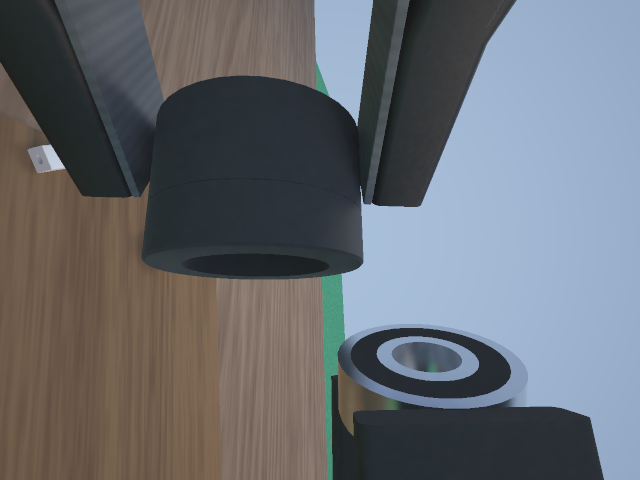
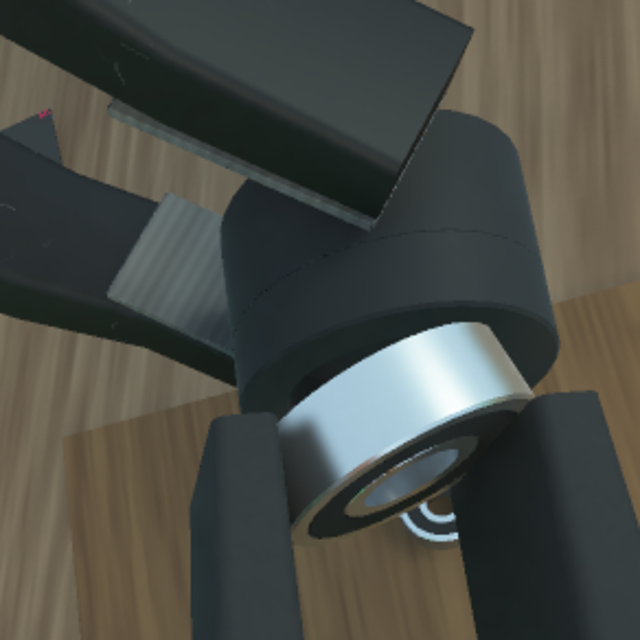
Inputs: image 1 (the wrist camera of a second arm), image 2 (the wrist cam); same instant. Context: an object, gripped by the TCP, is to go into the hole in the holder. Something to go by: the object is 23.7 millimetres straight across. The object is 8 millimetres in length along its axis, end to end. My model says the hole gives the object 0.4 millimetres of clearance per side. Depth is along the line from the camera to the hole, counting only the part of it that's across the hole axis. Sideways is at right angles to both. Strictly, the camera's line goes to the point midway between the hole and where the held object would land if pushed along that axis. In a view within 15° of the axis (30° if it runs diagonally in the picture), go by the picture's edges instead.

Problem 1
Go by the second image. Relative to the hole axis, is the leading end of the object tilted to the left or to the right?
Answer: Left
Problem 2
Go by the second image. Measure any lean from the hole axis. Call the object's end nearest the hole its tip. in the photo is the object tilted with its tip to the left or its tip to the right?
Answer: left
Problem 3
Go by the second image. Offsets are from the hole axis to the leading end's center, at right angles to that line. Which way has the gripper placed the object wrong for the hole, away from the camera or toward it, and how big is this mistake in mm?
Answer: Toward the camera, 26 mm.
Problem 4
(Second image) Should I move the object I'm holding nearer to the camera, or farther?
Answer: I should move it farther.
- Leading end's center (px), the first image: (425, 355)
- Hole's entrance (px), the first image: (257, 267)
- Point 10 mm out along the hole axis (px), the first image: (256, 327)
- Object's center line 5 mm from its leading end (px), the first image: (425, 390)
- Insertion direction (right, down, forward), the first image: [-0.01, -0.97, 0.24]
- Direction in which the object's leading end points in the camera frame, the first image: [-0.02, -0.99, -0.12]
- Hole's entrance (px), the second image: (393, 388)
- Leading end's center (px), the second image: (368, 409)
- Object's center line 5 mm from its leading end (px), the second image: (396, 454)
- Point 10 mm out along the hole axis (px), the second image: (406, 467)
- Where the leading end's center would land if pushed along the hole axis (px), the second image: (348, 276)
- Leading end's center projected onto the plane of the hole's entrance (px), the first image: (417, 254)
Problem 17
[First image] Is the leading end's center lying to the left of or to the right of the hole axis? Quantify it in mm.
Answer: 25 mm right
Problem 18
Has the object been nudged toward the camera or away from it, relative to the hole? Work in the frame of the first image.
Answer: Toward it
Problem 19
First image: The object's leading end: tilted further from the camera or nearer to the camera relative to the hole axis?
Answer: Nearer
